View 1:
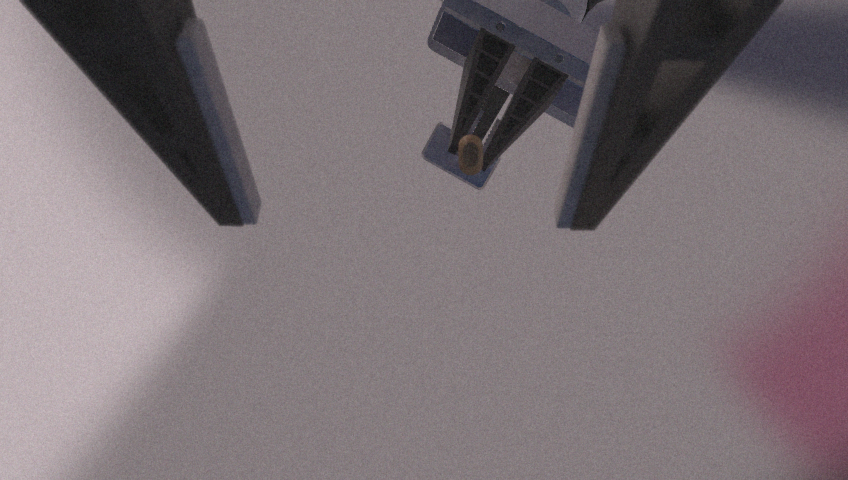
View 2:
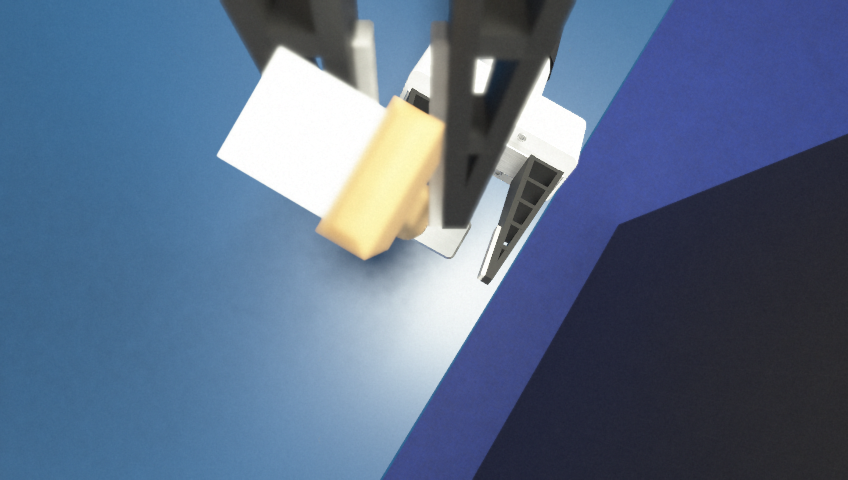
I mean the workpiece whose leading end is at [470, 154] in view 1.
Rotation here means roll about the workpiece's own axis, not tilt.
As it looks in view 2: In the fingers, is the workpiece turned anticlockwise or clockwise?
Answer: clockwise
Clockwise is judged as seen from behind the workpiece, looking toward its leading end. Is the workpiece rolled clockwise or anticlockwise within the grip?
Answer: clockwise
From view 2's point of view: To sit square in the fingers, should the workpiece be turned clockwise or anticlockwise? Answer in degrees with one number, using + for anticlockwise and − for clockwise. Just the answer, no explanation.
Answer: 30
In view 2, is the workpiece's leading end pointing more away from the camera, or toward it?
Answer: away
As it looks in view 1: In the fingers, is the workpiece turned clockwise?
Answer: no
